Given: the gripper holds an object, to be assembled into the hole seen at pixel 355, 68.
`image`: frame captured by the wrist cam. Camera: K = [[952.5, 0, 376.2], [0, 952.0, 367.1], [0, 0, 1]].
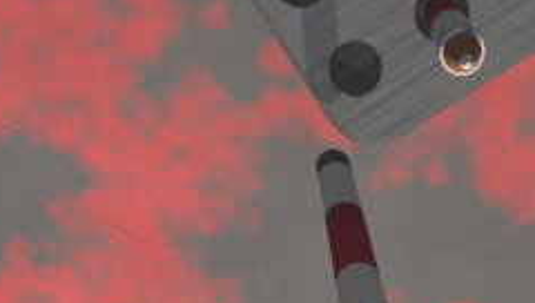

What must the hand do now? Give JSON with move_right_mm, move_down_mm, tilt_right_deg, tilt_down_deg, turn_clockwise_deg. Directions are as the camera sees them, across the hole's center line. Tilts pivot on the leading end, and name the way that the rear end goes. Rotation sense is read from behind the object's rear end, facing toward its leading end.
{"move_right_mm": 5.2, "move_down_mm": -19.4, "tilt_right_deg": -6, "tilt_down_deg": -3, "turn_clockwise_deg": 0}
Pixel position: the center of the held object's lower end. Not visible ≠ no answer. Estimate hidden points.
[332, 164]
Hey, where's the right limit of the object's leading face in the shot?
[345, 163]
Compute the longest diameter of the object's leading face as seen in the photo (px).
25 px
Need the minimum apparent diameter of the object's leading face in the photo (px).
24 px
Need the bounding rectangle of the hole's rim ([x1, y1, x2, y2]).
[328, 40, 382, 96]
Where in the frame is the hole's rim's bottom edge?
[355, 96]
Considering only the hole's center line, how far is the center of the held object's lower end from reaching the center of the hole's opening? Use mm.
Hard to tell from nearly end-on: about 0 to 18 mm. A side view would help.
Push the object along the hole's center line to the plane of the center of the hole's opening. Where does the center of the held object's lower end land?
[334, 153]
